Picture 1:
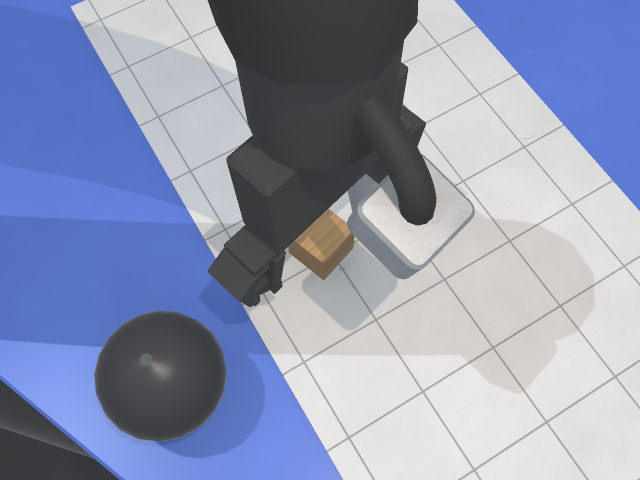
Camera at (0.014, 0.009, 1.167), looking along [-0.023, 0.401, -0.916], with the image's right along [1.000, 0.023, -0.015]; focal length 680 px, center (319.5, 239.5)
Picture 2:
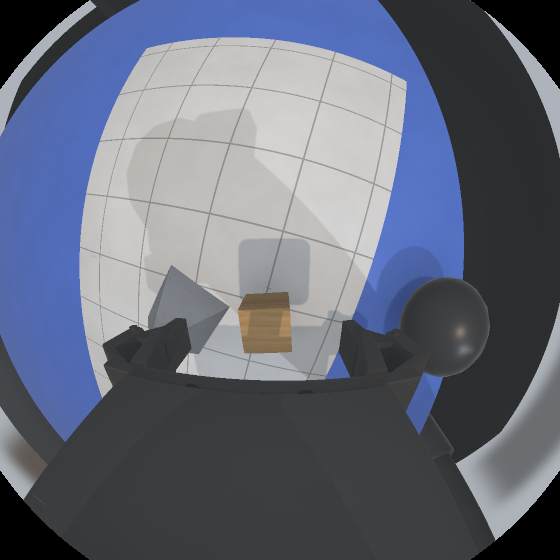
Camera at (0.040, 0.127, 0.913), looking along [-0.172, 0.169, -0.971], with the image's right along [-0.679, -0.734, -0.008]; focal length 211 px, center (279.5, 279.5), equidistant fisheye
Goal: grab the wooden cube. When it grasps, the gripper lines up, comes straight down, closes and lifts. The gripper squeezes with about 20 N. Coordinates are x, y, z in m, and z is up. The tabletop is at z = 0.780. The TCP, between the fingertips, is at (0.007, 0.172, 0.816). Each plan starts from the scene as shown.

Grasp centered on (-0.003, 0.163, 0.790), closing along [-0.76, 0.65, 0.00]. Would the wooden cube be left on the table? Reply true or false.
false

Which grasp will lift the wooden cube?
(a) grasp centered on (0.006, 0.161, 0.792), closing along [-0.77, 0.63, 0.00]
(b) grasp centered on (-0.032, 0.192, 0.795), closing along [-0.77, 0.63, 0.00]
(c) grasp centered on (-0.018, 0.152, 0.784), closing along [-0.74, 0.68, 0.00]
(a)

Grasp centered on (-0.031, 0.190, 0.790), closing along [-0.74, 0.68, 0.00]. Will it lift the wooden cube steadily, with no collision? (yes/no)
no

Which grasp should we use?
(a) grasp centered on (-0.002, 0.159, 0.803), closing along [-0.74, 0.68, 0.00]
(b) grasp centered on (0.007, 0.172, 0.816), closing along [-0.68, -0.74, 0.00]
(a)
